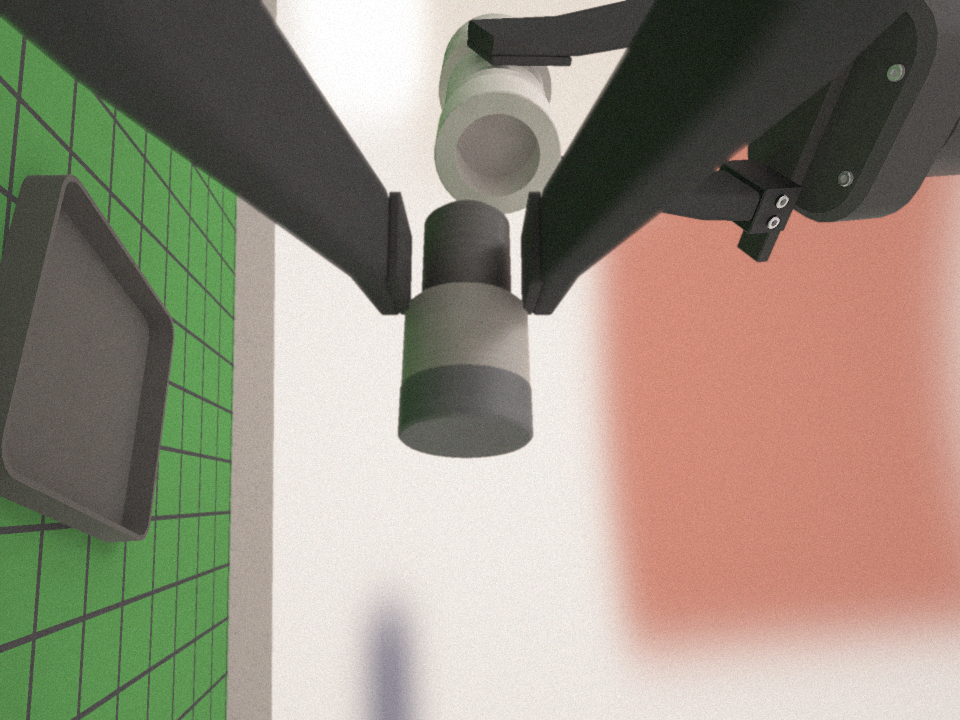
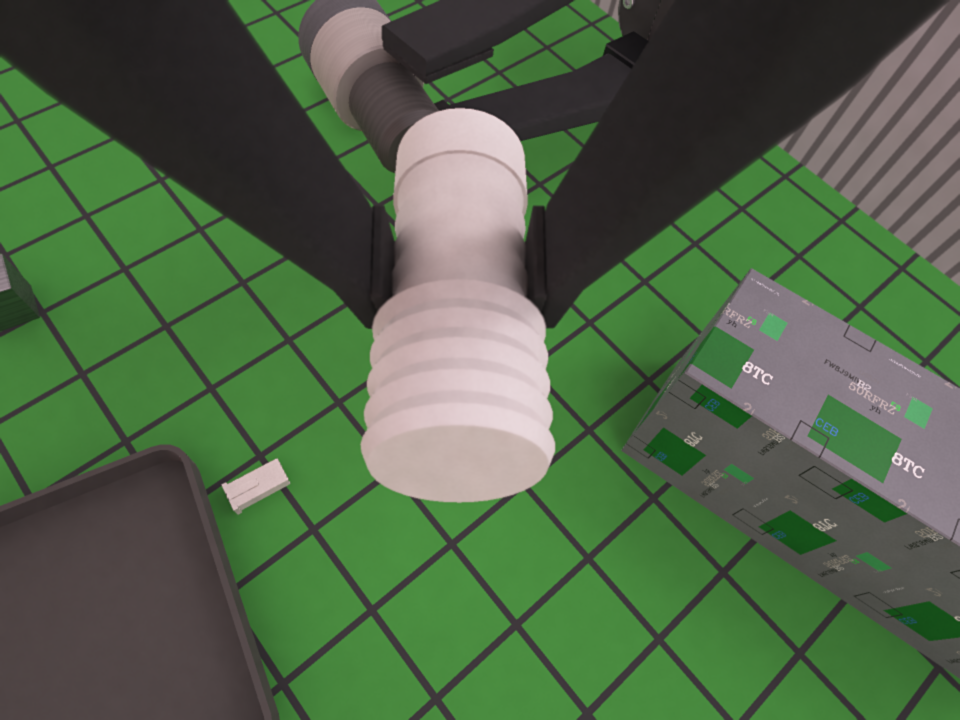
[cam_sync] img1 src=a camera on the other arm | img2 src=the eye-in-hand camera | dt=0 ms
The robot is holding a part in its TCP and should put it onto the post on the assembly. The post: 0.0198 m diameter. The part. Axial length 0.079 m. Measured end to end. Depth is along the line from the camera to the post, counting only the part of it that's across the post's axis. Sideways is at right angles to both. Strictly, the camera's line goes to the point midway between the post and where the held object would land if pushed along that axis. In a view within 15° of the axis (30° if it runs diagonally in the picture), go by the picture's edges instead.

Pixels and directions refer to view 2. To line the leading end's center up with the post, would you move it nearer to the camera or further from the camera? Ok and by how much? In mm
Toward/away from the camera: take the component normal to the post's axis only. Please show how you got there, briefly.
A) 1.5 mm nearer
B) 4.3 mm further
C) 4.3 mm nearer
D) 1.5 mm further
View 2: leading end at (460, 162), post at (417, 148)
View 1: leading end at (497, 156), post at (467, 221)
Let g be the gap along the axis, d the offset away from view 2's camera, and s the offset to the right in view 2
s ≈ 6.9 mm
In view 2 it looks 8.3 mm out along the axis: 0.72 g + 0.69 d - 0.02 s = 8.3
In view 1 it looks 7.1 mm across the axis (right is positive): -0.87 d + 0.49 s = 7.1
Solving: g = 15.8 mm, d = -4.3 mm
Answer: B

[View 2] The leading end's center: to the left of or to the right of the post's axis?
Right

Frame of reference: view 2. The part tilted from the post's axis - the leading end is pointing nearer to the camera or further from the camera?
Further
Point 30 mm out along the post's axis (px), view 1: (467, 124)
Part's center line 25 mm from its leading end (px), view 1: (496, 121)
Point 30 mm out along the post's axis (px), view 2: (469, 229)
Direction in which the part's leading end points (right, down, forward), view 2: [-0.01, -0.83, 0.56]
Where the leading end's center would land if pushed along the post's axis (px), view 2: (432, 121)
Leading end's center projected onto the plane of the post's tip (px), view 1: (498, 211)
